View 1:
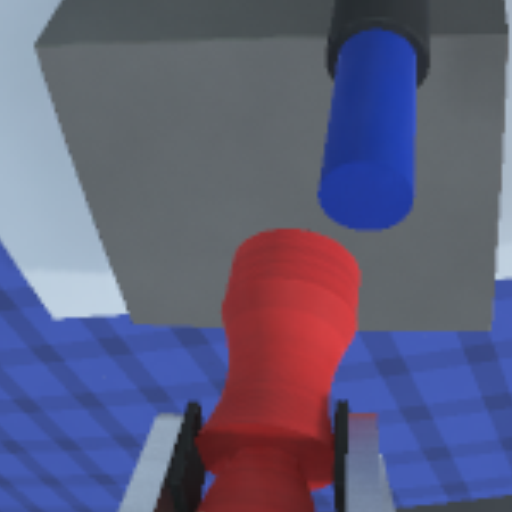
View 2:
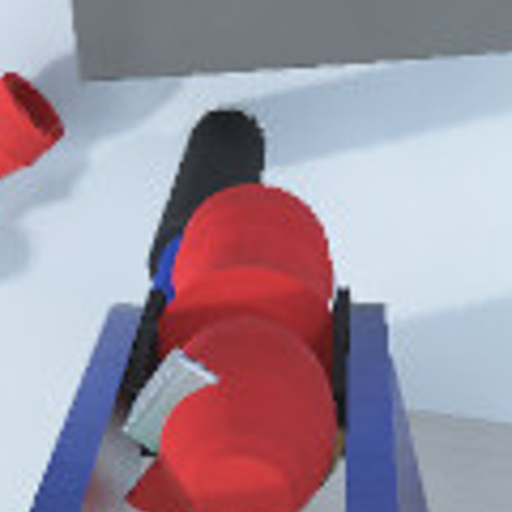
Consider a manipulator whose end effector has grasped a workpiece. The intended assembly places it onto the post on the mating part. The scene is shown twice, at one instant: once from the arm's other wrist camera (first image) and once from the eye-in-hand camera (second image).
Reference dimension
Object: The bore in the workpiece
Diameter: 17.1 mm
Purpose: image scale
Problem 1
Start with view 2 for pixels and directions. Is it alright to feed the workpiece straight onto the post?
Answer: No. Tilt the workpiece's tail end 2° further from the camera, pivoting on its leading end. Shift the workpiece 8.9 mm to the left and 20.3 mm further from the camera. Then slide it straight on.
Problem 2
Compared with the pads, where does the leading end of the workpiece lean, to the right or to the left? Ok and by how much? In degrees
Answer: left, 5°
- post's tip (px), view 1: (365, 197)
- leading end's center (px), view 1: (296, 270)
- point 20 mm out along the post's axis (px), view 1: (358, 290)
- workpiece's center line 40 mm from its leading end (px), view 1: (265, 469)
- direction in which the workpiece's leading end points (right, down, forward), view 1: [0.06, -0.67, 0.74]
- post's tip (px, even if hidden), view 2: (182, 356)
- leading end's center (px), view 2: (255, 254)
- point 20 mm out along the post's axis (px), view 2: (170, 417)
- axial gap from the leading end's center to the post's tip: 0.6 mm
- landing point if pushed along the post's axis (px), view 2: (255, 252)
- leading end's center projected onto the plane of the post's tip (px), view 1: (296, 267)
